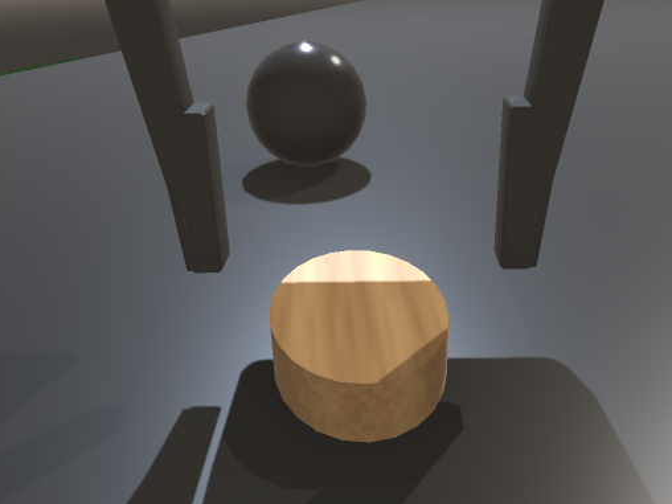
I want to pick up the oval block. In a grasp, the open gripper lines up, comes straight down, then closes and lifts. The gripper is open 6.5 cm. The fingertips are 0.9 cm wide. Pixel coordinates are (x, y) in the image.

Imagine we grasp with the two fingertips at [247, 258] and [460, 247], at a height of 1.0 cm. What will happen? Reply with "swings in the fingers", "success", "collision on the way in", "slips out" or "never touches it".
never touches it
